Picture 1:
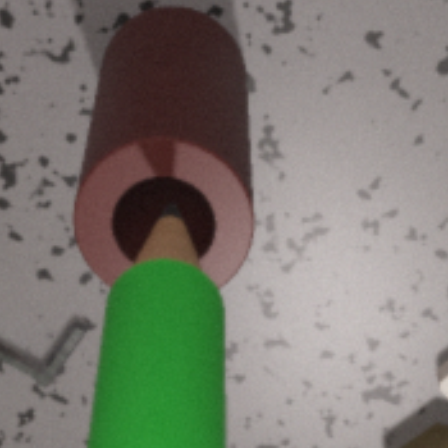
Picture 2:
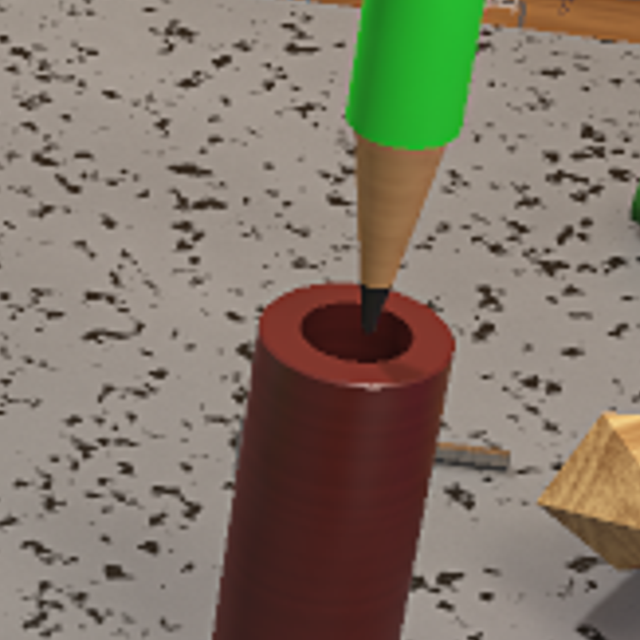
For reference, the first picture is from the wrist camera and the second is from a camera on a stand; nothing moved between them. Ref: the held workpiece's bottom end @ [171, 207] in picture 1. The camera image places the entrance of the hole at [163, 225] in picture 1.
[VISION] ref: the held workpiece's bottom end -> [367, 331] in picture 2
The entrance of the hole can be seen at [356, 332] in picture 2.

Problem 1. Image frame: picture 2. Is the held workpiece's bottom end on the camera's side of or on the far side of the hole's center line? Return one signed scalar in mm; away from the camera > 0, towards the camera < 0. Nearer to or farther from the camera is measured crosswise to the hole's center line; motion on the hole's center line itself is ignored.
-4.3
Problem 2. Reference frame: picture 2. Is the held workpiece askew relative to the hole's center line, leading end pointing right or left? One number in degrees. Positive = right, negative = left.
0
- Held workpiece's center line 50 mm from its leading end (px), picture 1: [160, 386]
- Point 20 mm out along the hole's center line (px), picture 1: [159, 288]
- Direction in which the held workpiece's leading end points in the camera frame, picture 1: [-0.02, -0.61, 0.79]
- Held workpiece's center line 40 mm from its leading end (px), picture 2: [412, 66]
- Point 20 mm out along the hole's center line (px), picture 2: [378, 204]
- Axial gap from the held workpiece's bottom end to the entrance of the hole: 2.9 mm
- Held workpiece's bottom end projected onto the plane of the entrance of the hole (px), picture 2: [364, 349]
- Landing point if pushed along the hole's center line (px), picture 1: [172, 199]
